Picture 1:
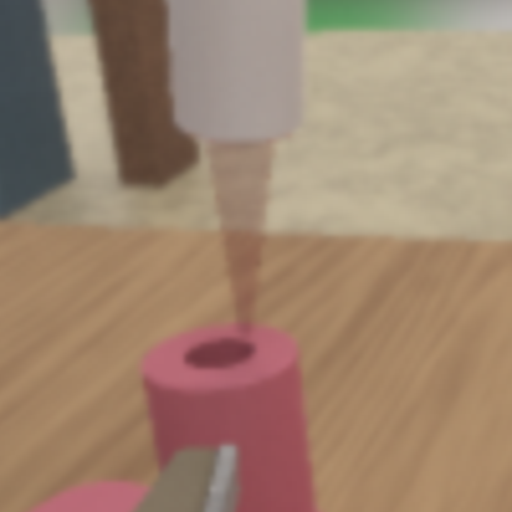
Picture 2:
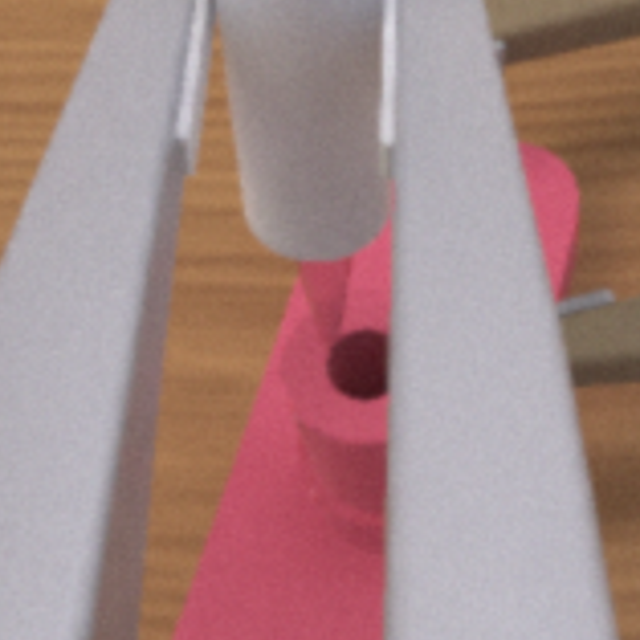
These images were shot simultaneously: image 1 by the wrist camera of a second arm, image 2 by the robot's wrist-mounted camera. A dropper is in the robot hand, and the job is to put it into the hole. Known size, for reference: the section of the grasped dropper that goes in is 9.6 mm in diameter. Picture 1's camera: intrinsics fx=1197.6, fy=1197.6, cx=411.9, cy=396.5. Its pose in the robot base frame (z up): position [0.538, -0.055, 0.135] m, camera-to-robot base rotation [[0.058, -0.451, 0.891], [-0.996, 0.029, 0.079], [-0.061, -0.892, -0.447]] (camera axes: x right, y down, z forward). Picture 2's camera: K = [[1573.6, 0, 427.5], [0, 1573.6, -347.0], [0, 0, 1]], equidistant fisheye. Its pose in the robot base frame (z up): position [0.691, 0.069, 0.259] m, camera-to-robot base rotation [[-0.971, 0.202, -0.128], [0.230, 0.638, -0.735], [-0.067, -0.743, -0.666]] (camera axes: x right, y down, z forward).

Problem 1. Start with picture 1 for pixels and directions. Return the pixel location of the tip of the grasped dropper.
(245, 332)
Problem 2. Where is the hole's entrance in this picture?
(219, 353)
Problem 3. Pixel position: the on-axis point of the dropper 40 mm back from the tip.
(238, 60)
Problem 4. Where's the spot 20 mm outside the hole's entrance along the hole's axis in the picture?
(199, 220)
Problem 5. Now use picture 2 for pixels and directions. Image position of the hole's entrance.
(366, 364)
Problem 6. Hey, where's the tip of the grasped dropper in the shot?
(331, 344)
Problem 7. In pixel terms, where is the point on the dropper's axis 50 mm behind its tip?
(310, 104)
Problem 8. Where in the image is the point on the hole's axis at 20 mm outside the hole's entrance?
(349, 302)
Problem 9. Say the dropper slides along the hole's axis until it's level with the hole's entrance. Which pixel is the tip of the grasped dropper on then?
(332, 348)
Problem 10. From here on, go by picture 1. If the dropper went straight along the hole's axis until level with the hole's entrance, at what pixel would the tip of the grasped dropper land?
(246, 342)
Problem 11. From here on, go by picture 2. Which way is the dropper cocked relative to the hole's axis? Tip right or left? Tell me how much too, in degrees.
left, 6°
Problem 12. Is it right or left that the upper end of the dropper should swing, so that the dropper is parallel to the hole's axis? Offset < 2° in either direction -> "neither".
left
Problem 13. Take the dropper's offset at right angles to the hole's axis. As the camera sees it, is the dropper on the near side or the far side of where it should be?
the far side
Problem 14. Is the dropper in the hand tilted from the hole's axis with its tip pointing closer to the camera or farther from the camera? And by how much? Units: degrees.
closer, 7°
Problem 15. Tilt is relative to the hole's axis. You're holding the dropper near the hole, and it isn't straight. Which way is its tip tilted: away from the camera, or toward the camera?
toward
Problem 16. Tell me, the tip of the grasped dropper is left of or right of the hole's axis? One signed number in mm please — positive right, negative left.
-3.6
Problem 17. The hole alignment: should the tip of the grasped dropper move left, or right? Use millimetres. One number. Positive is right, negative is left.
3.6
